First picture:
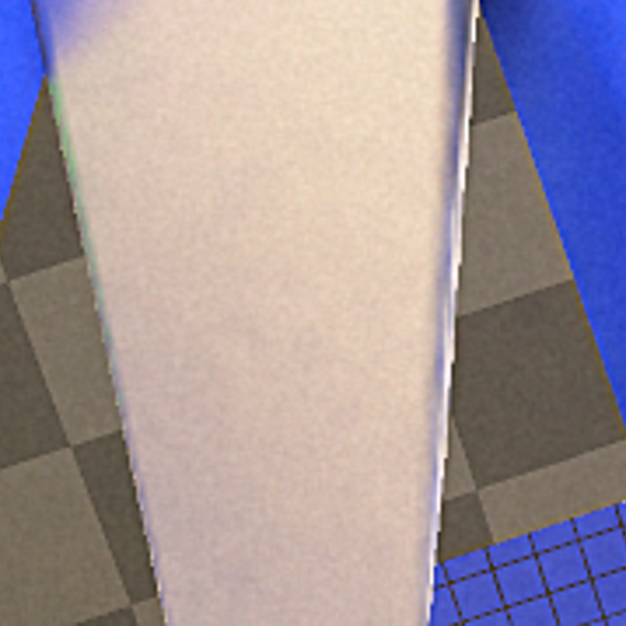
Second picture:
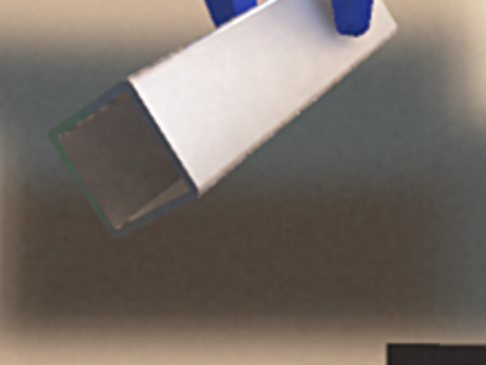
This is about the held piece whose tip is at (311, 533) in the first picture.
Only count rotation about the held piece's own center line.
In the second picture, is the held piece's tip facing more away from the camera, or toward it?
toward
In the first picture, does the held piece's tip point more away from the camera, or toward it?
away
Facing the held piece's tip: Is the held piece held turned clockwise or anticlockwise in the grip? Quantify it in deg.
12° anticlockwise
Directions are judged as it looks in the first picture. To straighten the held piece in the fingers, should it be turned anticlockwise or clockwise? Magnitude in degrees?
12° anticlockwise
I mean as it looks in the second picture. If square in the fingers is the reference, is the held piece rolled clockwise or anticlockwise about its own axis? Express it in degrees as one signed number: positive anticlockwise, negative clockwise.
12
